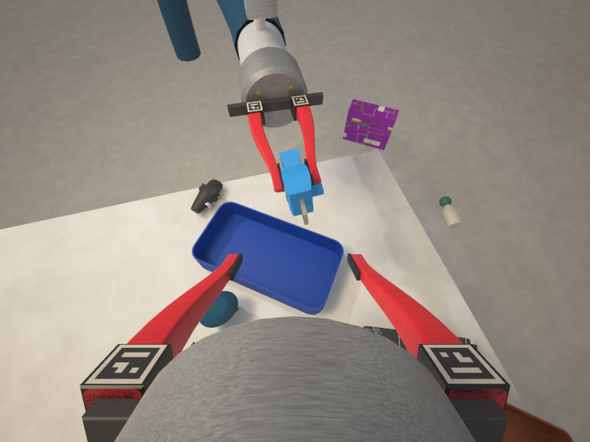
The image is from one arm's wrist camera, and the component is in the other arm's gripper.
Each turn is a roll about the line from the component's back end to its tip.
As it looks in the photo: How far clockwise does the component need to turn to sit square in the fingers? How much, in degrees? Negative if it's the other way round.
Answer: +6
